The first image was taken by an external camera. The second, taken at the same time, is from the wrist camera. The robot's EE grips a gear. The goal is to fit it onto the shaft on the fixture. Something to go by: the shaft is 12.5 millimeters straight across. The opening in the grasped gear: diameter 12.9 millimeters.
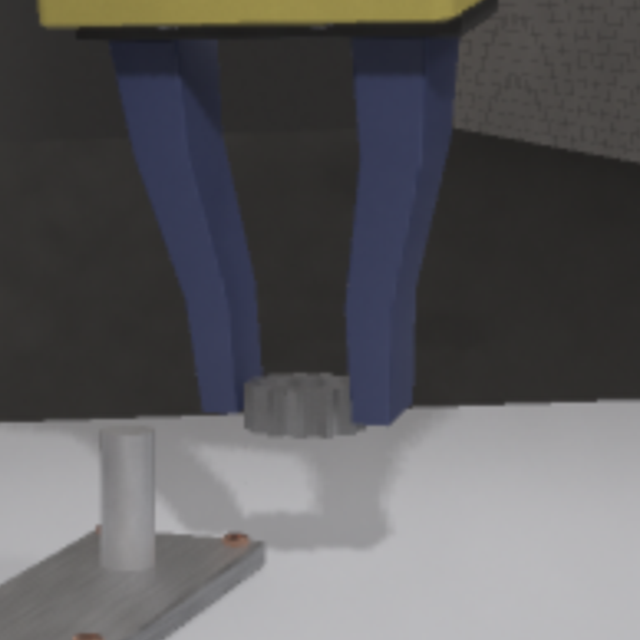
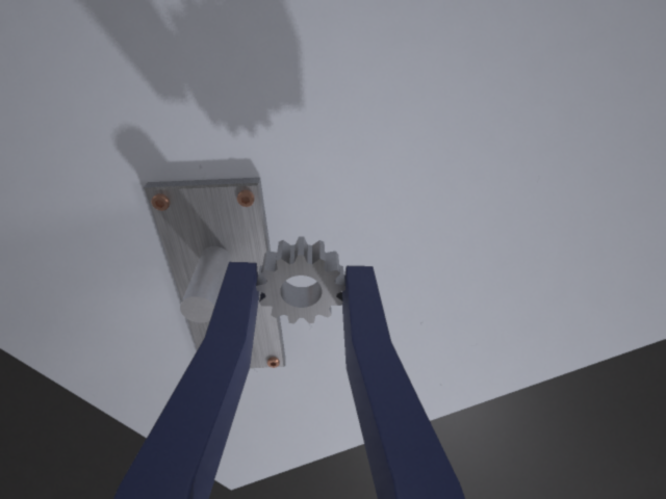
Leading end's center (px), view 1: [306, 427]
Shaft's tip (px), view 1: [127, 430]
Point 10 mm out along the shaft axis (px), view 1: [126, 386]
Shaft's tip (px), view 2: [198, 310]
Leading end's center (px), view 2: [301, 272]
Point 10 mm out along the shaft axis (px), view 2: [190, 330]
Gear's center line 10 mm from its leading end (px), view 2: [301, 291]
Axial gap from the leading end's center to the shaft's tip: 0.2 mm
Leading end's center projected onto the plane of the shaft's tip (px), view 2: [301, 271]
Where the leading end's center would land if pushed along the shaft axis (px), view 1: [306, 428]

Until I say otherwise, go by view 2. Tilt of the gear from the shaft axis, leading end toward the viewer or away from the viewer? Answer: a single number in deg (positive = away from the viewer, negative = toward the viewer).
0

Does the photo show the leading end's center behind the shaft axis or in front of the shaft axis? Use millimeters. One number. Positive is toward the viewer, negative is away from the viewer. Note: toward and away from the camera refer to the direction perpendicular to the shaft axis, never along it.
25.0
